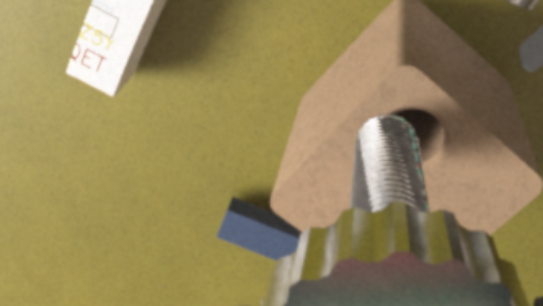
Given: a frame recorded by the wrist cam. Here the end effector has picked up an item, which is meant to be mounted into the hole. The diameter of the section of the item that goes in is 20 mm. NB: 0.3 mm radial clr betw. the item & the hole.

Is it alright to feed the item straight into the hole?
No. Tilt the item's back end 9.5 degrees away from the viewer, pivoting on its tip. Move the item 8.4 mm to the right and 2.5 mm away from the viewer. Then guide it straight in.
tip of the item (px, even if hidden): (386, 143)
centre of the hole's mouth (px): (413, 139)
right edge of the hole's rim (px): (444, 139)
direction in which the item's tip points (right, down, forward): [-0.02, -0.39, 0.92]
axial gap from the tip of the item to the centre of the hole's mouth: 7.7 mm
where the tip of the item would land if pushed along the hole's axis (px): (387, 132)
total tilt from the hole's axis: 9.7 degrees
